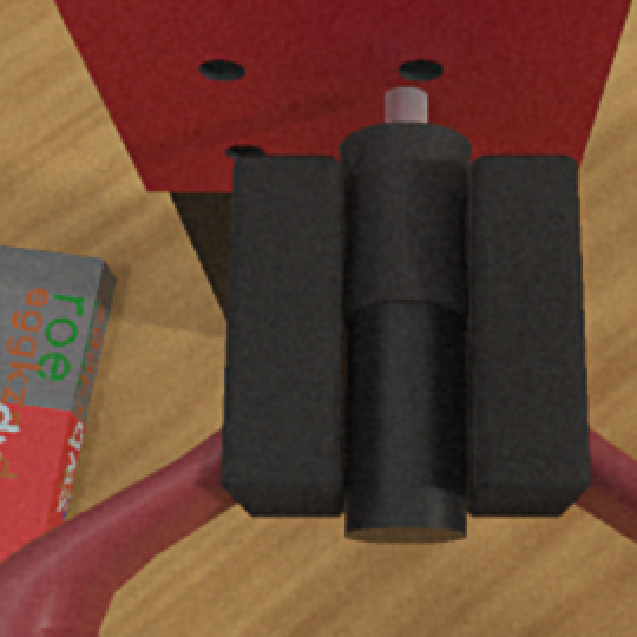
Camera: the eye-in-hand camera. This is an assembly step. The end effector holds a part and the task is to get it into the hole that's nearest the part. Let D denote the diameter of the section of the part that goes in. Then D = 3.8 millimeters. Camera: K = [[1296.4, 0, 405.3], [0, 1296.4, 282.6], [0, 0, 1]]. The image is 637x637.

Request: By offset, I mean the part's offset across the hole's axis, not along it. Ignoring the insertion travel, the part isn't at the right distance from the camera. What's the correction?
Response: Bring it closer to the camera.
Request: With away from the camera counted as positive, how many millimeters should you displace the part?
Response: -2.3 mm
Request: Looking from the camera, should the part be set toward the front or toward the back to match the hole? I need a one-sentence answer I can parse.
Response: It should be set toward the front.
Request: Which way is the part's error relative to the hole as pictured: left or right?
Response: Left
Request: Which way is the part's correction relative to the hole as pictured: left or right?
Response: Right
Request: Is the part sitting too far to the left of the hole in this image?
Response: Yes
